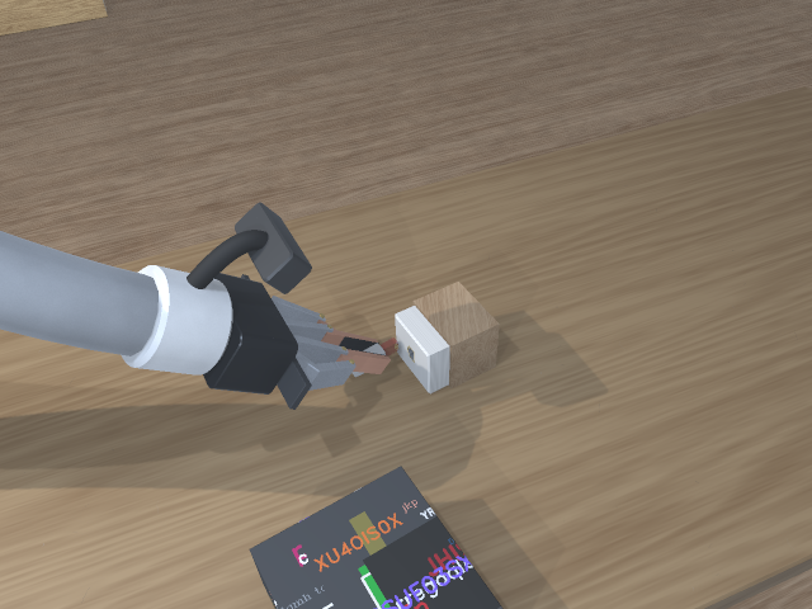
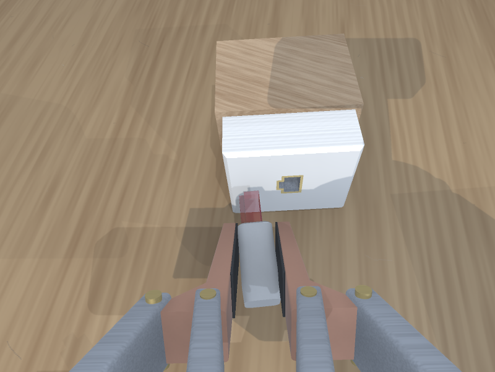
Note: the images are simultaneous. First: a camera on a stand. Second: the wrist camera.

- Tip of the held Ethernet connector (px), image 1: [396, 343]
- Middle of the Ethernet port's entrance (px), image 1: [411, 354]
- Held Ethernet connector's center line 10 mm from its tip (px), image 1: [386, 348]
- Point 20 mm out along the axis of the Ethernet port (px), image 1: [391, 363]
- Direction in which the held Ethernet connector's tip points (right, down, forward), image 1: [0.83, -0.45, 0.33]
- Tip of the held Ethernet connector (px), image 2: [251, 196]
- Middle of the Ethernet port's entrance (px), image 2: [291, 184]
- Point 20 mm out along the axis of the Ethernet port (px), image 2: [296, 224]
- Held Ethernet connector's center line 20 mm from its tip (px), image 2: [255, 238]
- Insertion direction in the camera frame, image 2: [-0.04, -0.84, 0.54]
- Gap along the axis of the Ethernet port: 4.6 mm
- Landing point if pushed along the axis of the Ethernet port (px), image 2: [251, 188]
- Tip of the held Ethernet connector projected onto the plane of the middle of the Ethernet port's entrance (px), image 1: [401, 341]
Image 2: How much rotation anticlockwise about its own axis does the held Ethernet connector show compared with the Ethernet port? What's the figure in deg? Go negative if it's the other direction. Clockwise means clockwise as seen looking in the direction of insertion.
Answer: -1
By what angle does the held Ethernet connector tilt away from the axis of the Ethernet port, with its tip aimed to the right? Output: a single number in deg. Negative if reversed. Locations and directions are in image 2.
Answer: -3
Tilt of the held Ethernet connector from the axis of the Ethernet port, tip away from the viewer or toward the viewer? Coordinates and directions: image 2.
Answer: Toward
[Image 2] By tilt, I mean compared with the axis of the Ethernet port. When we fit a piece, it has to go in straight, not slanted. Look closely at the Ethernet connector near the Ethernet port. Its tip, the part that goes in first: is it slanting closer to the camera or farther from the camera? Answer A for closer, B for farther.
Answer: A
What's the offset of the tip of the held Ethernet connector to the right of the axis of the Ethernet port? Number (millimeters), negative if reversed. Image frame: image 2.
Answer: -18.6
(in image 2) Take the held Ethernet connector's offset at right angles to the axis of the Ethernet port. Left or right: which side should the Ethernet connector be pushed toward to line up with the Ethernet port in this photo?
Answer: right
